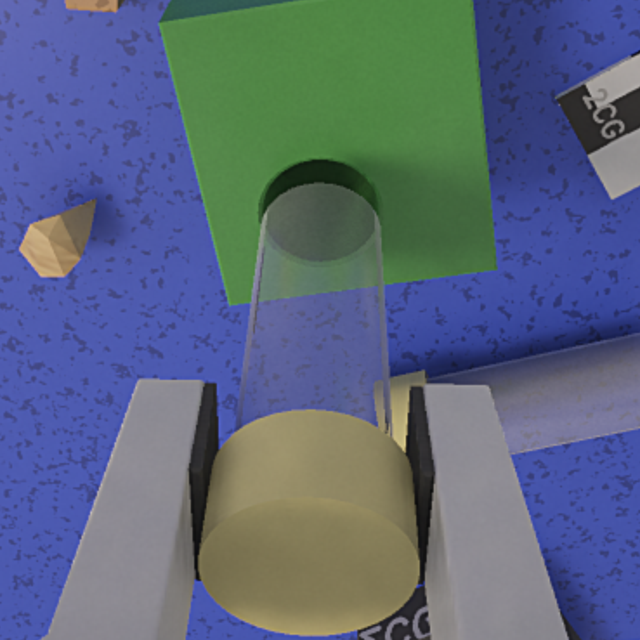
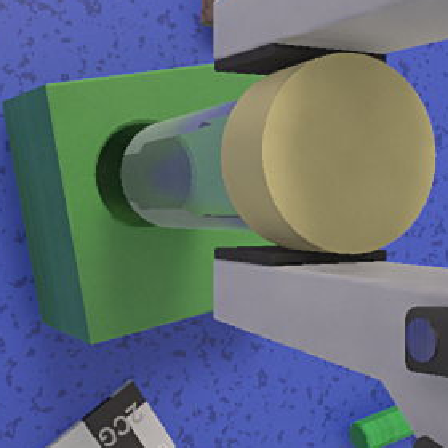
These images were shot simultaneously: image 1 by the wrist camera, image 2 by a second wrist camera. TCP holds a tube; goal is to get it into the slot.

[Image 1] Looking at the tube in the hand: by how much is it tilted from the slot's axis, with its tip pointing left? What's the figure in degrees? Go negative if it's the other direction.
-0.8
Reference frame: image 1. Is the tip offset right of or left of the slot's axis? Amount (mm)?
right, 0.1 mm
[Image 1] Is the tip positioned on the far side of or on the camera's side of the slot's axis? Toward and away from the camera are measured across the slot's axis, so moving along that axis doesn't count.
camera's side
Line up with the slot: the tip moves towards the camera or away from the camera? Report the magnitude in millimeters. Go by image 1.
away, 1.6 mm
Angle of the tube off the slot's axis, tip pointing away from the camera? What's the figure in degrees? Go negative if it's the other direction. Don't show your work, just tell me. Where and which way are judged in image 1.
-5.2
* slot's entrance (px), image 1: (320, 214)
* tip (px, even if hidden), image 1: (320, 230)
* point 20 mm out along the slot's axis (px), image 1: (320, 265)
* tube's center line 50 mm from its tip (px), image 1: (314, 422)
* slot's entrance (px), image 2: (146, 175)
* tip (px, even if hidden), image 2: (170, 174)
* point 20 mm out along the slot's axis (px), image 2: (184, 173)
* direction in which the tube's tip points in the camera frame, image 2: [-0.38, 0.01, 0.92]
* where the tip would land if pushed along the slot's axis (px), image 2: (152, 175)
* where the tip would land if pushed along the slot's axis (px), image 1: (321, 207)
